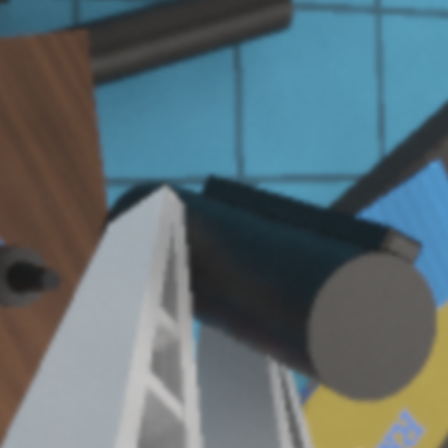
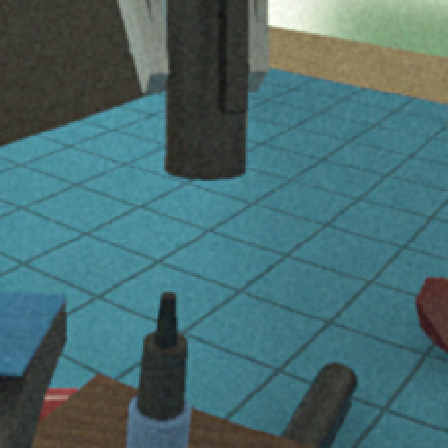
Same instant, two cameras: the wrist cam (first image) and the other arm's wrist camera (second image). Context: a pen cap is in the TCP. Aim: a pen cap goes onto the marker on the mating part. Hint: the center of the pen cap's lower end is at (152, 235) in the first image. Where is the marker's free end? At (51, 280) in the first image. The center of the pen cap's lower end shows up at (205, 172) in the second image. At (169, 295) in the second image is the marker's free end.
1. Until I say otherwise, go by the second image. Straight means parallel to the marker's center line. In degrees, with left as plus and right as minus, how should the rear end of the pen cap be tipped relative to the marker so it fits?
-3°
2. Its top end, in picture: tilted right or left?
left
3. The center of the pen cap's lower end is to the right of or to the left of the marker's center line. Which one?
right
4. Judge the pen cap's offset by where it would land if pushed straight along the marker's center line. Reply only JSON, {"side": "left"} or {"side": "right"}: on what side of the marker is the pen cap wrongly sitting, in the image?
{"side": "right"}
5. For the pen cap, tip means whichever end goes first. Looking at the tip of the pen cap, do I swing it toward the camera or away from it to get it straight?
Away
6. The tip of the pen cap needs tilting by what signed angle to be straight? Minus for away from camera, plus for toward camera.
-10°
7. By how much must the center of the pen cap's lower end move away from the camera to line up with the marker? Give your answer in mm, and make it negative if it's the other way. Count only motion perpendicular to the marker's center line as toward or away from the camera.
4.7
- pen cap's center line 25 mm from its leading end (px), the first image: (237, 270)
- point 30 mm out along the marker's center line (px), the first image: (155, 290)
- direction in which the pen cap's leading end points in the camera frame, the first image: [-0.44, -0.04, 0.90]
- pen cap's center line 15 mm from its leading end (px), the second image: (207, 82)
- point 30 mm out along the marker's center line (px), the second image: (179, 141)
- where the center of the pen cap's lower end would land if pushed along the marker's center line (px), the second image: (194, 310)
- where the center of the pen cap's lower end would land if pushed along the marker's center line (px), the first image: (60, 232)
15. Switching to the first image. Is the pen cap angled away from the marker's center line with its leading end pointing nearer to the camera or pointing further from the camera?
further
